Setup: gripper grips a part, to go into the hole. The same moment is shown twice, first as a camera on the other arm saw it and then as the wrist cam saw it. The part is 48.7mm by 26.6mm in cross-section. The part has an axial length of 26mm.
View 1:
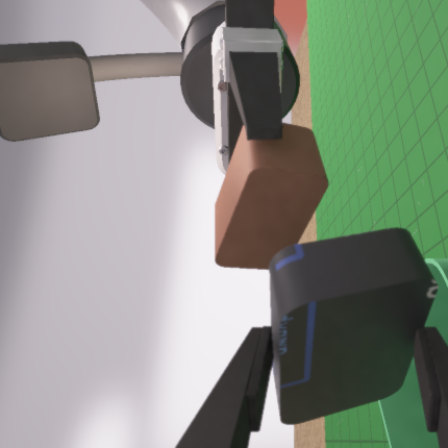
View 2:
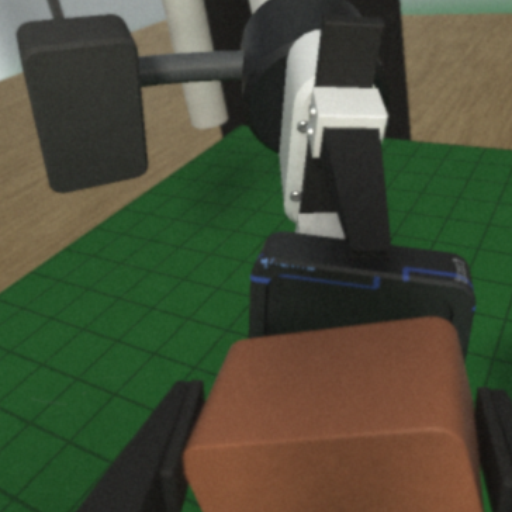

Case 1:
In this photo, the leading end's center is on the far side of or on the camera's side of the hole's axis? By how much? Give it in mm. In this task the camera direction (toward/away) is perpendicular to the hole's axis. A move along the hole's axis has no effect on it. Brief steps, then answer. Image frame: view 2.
View 2: leading end at (348, 378), hole at (355, 329)
View 1: leading end at (269, 224), hole at (335, 304)
Let g be the gap along the axis, d the offset away from view 2's camera, and s the offset to the right in view 2
s ≈ 0.1 mm
In view 2 it looks 9.9 mm out along the axis: 0.61 g + 0.79 d = 9.9
In view 1 it looks 30.5 mm out along the axis: 0.87 g - 0.1 d - 0.48 s = 30.5
Solving: g = 33.6 mm, d = -13.4 mm
=> camera's side, 13.4 mm
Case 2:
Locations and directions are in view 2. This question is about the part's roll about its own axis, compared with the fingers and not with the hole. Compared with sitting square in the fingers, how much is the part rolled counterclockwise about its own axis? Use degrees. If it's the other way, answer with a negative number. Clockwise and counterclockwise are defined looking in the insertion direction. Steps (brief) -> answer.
Across its leading end, its midline runs from (242, 389) to (465, 367)
Square in the fingers, that would run from (236, 365) to (466, 392)
So it's rolled about 16° counterclockwise
=> 16
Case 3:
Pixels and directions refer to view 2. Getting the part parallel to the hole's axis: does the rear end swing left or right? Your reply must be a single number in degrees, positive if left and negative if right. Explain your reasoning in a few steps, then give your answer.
Leading end at (348, 378)
20 mm back along its center line: (335, 463)
If it were straight, that would be at (337, 460)
The difference has a component of 1.9 px left
At about 5.65 px/mm, that's 1.9 / 5.65 = 0.3 mm
Its rear end leans asin(0.3 / 20) = 1° that way, so its leading end points right
=> -1
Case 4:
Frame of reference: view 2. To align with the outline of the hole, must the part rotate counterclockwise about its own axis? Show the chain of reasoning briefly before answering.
Across its leading end, its midline runs from (242, 389) to (465, 367)
Matched to the hole, that would run from (236, 360) to (465, 398)
So it's rolled about 19° counterclockwise
=> no
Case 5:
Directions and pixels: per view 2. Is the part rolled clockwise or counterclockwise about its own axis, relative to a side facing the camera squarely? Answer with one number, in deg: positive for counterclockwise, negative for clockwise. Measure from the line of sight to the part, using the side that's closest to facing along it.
22
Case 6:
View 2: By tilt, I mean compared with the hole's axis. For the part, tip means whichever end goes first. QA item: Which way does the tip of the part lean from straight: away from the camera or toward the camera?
The tip leans 3° toward the camera.
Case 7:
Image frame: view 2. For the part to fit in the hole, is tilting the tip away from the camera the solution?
Yes
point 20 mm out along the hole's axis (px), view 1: (318, 248)
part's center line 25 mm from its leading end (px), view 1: (263, 174)
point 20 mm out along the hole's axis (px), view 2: (347, 383)
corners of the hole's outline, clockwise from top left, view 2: (266, 272), (456, 297), (441, 385), (262, 359)
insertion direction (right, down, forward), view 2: [0.12, -0.32, 0.94]
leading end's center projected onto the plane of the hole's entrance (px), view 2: (361, 287)
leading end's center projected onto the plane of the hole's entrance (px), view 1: (287, 315)
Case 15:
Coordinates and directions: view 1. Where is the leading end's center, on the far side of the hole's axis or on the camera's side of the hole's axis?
camera's side
